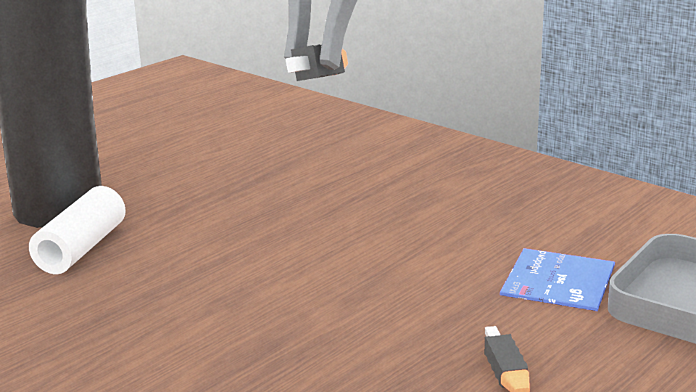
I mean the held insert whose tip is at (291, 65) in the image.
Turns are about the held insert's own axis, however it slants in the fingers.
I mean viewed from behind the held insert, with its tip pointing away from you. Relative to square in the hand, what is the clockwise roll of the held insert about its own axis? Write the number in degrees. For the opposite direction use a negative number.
15

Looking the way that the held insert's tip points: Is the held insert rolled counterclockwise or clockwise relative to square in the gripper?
Clockwise

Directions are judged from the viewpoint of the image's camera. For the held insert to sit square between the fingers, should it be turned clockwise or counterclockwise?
Clockwise
